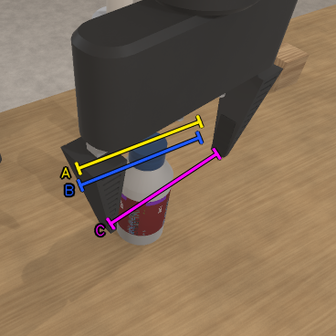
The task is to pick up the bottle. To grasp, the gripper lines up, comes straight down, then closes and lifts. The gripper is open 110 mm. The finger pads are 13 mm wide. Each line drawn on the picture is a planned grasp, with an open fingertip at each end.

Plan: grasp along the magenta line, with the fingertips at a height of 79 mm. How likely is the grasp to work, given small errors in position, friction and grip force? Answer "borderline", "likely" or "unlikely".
unlikely
